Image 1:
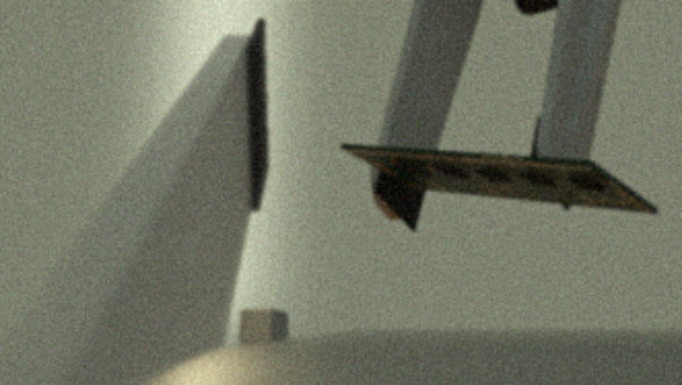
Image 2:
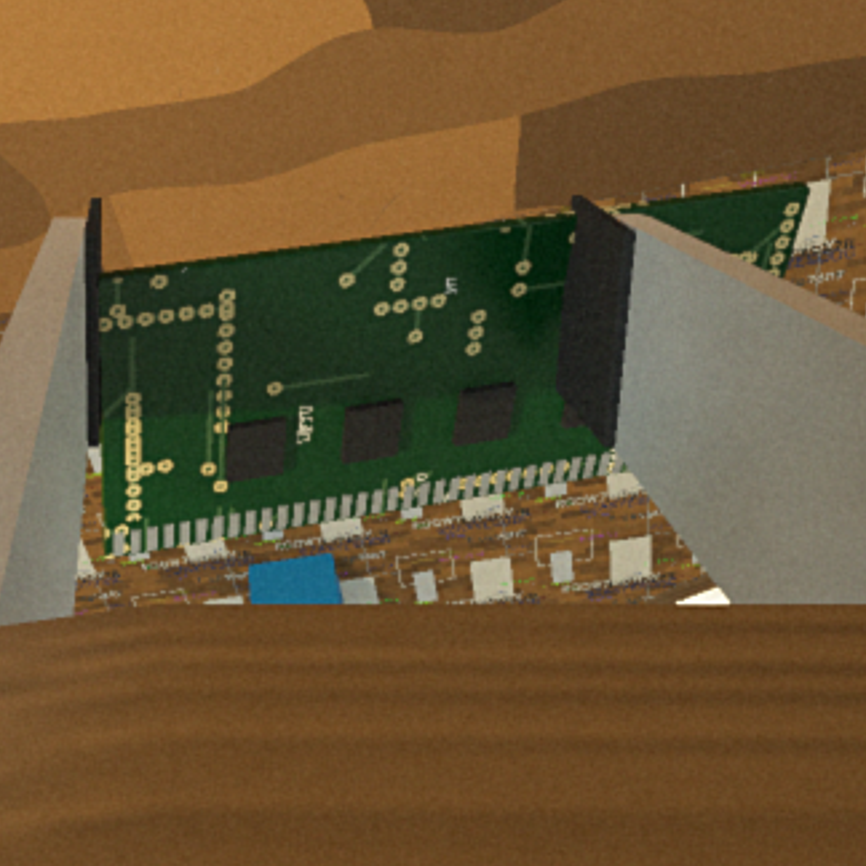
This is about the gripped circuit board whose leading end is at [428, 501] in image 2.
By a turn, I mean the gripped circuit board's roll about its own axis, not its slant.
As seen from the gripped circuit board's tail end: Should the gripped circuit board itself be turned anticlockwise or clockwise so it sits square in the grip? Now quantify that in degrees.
13 degrees clockwise
